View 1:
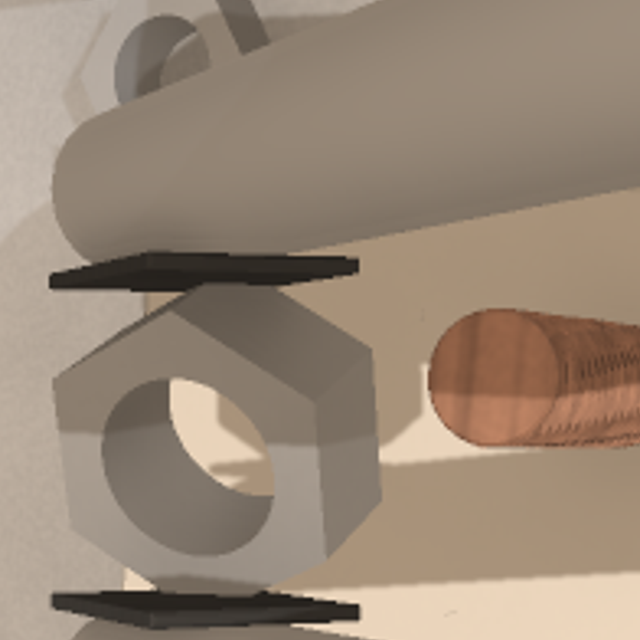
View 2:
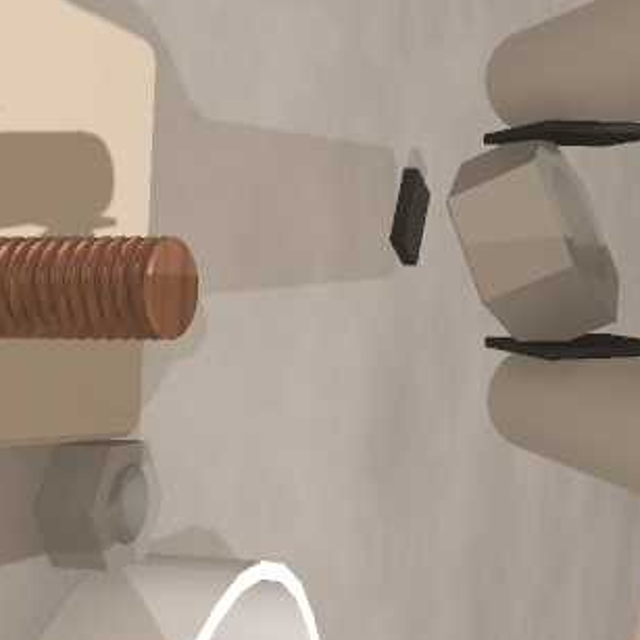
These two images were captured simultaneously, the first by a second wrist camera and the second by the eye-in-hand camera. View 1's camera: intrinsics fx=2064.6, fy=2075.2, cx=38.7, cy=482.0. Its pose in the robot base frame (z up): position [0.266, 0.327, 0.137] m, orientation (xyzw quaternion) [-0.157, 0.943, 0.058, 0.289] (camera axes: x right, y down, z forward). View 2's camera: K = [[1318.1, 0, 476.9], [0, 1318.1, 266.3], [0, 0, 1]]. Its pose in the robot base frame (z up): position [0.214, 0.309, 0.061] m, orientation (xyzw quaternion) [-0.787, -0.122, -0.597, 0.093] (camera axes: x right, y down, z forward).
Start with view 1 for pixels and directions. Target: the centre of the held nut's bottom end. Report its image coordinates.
(250, 412)
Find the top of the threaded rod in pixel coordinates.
(490, 378)
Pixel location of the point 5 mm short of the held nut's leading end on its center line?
(213, 445)
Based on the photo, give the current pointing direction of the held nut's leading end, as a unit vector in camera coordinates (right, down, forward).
[0.50, -0.39, 0.77]
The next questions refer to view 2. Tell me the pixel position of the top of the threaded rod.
(175, 288)
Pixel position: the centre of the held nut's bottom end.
(492, 259)
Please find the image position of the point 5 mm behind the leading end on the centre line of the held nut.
(543, 237)
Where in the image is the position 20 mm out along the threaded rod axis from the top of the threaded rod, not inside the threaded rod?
(378, 289)
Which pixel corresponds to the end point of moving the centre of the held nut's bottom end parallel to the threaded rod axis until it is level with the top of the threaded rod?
(189, 259)
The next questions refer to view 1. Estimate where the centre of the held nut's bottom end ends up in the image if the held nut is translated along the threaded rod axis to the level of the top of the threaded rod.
(452, 416)
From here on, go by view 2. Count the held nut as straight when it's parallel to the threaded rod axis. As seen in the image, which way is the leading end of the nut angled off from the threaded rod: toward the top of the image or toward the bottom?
bottom
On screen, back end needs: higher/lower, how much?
Lower, 22°
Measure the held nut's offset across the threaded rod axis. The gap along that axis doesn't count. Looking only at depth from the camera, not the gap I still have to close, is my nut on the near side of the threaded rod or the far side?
It's on the far side.
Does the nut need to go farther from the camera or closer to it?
Closer to the camera, by 2.7 mm.
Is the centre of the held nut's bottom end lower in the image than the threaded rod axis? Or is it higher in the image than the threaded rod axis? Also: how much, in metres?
Higher, 0.0027 m
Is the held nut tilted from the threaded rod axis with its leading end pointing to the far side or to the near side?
Far side
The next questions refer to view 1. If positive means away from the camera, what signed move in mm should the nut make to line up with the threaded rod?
-2.6 mm
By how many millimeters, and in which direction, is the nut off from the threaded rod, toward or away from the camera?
2.6 mm away from the camera
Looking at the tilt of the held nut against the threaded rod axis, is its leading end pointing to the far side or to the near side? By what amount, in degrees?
Far side, 3 deg
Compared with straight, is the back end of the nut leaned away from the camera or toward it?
Toward the camera
